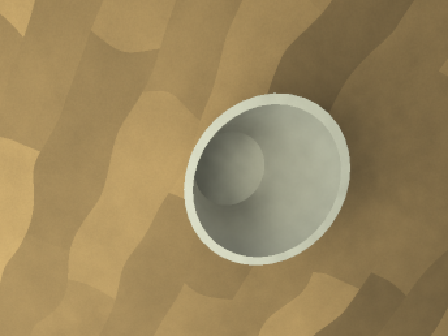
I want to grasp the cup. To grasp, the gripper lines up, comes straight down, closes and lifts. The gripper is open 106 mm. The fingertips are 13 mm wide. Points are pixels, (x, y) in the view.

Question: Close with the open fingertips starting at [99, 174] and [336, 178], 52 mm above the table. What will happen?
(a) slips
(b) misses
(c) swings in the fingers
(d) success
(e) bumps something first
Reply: d
